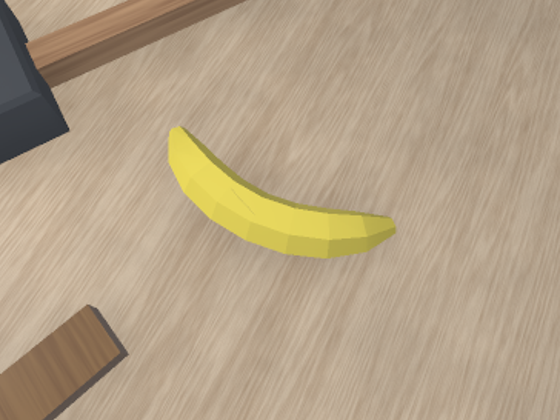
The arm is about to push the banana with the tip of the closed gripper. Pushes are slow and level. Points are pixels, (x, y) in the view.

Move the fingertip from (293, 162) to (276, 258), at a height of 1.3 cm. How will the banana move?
It slides, and turns clockwise by about 30° (seen from above).
